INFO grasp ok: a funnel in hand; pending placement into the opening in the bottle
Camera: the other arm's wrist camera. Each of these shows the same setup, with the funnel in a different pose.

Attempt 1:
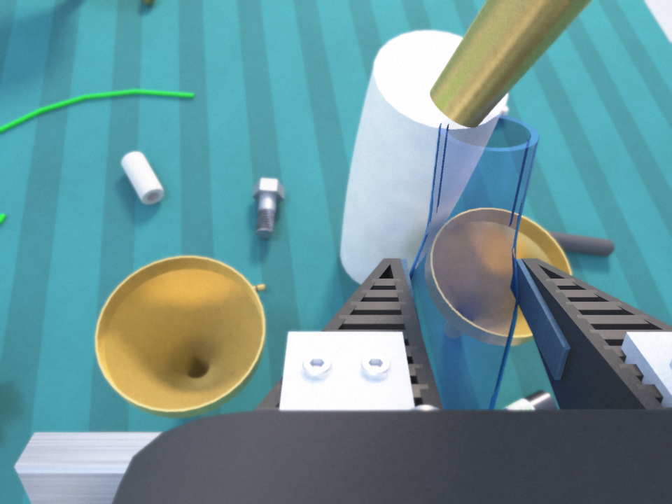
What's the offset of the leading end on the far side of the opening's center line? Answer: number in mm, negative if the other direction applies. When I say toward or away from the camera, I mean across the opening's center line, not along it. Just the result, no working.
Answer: -4

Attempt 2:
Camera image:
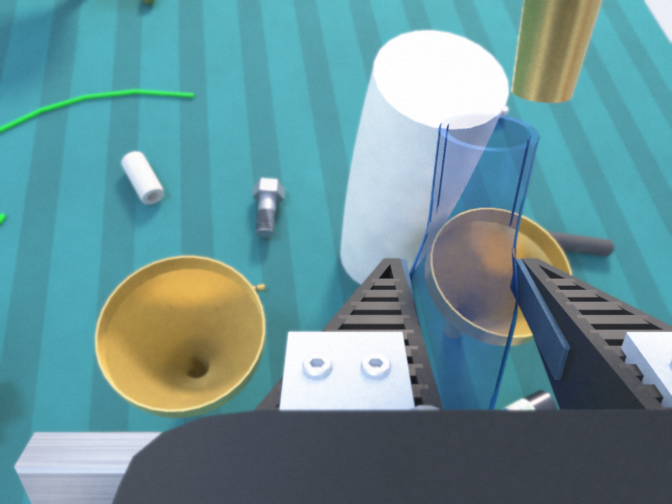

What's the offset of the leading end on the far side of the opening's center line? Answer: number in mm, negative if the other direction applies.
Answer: +4
